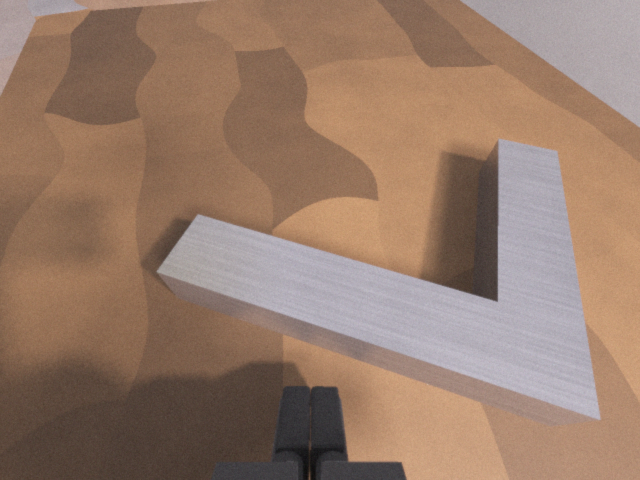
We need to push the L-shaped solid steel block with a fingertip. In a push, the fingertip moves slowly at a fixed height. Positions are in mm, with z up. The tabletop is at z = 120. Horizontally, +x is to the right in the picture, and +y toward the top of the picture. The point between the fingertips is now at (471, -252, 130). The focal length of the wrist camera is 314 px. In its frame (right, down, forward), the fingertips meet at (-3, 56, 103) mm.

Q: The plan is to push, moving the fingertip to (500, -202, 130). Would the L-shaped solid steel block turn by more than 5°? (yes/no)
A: yes
